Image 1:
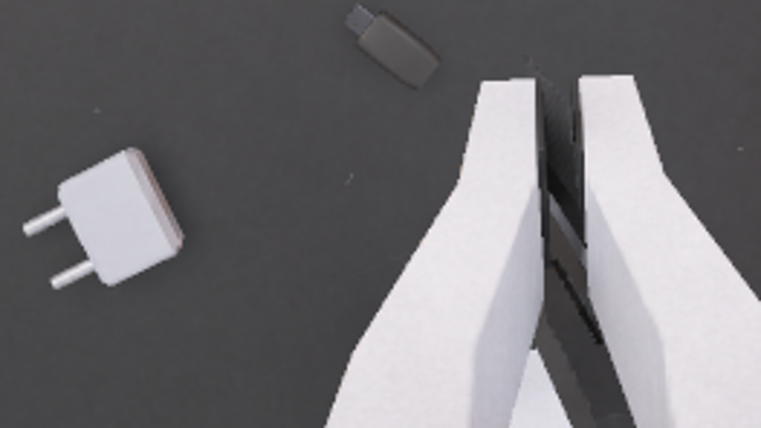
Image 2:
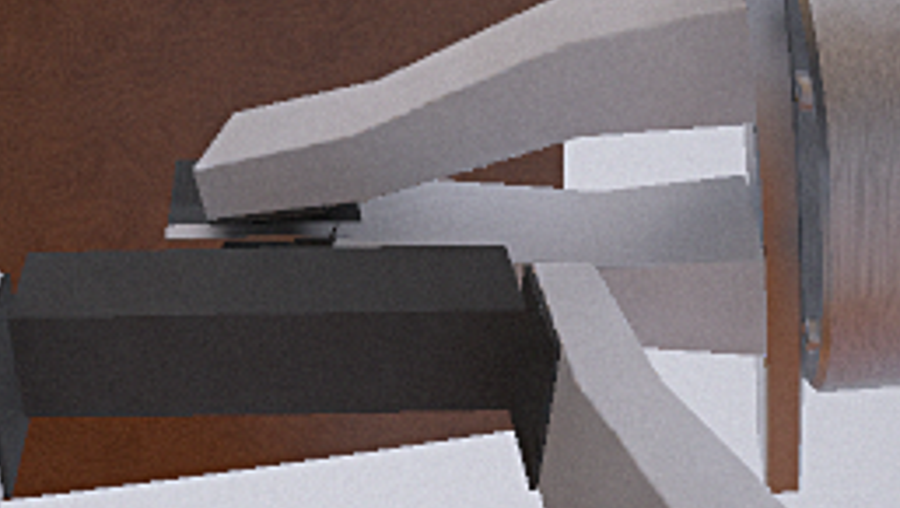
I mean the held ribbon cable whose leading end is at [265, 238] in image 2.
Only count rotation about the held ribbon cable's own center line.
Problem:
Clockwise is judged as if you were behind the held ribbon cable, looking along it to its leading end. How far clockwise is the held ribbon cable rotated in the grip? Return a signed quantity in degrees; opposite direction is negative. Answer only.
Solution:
-13
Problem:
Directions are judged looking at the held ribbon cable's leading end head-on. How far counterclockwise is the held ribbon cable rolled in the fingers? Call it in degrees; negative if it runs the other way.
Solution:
-13
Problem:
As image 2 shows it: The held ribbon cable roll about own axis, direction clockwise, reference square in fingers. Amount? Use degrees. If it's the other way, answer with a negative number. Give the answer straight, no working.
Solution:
13
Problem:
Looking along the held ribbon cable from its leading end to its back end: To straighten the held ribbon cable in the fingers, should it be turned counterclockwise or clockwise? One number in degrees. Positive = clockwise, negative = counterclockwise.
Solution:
-13
